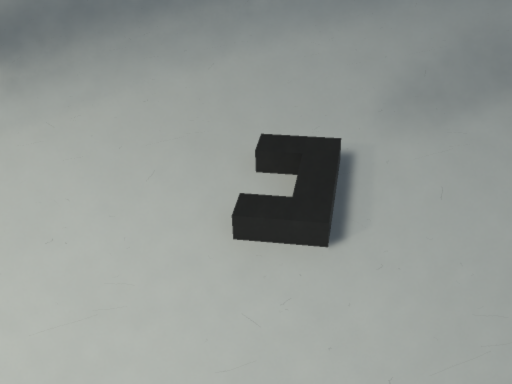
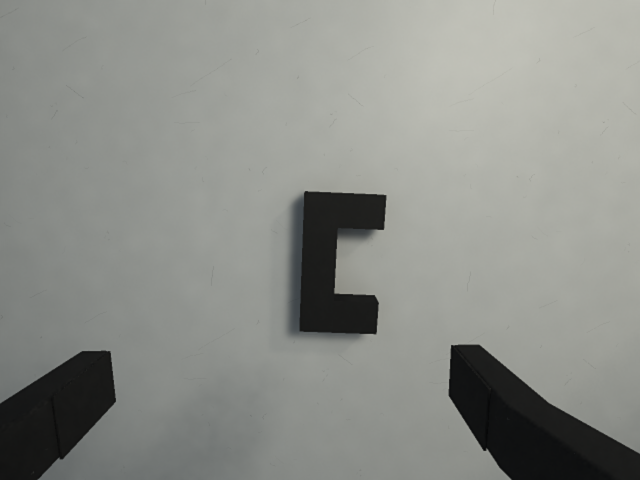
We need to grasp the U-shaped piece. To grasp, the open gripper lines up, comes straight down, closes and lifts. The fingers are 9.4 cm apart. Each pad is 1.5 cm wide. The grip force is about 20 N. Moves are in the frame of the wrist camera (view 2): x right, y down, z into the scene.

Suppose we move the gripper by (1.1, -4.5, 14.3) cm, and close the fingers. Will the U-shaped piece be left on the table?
No

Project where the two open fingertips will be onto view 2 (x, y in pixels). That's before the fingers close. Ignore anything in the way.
(252, 230) and (388, 228)

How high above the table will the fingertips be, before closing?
0.5 cm

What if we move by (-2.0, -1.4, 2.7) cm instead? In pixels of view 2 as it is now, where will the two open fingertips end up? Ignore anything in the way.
(100, 307) and (364, 303)

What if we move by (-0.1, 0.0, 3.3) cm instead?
(162, 341) and (413, 337)

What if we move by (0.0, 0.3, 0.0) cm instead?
(113, 388) and (449, 382)

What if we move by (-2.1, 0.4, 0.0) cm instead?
(38, 389) and (375, 383)
